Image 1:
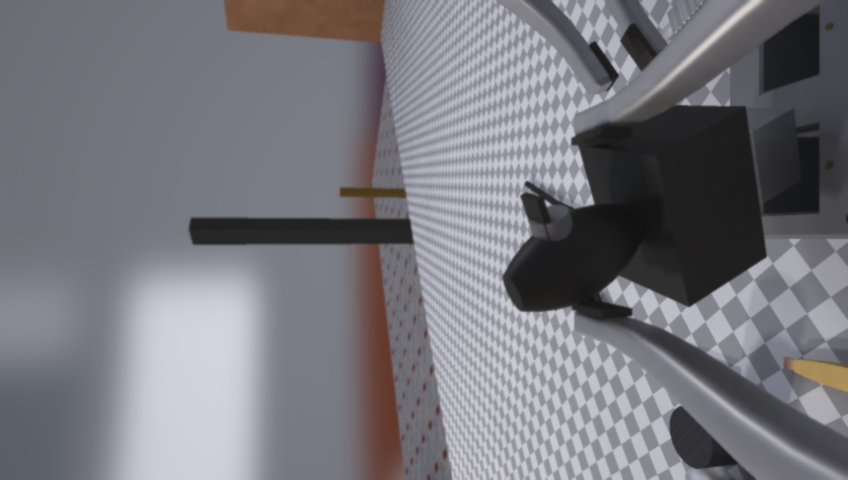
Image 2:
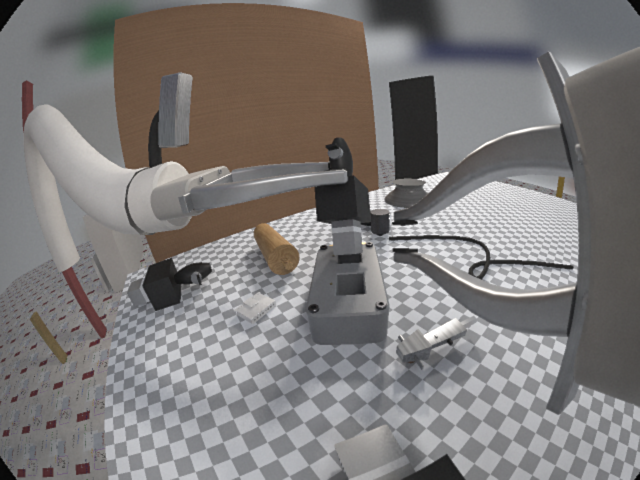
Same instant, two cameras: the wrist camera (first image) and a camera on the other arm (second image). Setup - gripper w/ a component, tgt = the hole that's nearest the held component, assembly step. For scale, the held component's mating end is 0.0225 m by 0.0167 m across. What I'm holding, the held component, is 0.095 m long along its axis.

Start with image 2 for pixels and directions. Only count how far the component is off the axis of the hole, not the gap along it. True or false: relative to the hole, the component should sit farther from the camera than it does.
True
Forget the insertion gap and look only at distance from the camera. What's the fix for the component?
Move it away from the camera.
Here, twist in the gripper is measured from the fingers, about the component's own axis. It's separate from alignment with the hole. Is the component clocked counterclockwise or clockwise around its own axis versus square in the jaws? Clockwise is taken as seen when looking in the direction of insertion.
Clockwise
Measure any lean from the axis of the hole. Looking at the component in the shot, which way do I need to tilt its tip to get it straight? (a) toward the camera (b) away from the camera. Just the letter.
b
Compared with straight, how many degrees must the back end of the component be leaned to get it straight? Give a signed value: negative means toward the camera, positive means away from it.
-27°
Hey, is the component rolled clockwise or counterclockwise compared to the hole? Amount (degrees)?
16° clockwise
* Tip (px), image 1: [771, 141]
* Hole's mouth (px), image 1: [787, 172]
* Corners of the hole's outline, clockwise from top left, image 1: [761, 137], [817, 125], [816, 210], [761, 213]
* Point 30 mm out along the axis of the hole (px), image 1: [703, 169]
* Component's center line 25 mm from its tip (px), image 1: [709, 178]
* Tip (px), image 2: [348, 254]
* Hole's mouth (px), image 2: [349, 255]
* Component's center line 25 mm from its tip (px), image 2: [346, 221]
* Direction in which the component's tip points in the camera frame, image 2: [0.07, 1.00, -0.02]
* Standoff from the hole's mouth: 6 mm
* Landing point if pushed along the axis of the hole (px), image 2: [349, 260]
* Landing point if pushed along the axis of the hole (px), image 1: [787, 142]
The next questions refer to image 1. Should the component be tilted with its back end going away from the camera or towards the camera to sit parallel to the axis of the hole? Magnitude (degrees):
6° away
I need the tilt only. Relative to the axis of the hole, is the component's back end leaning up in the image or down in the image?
Down
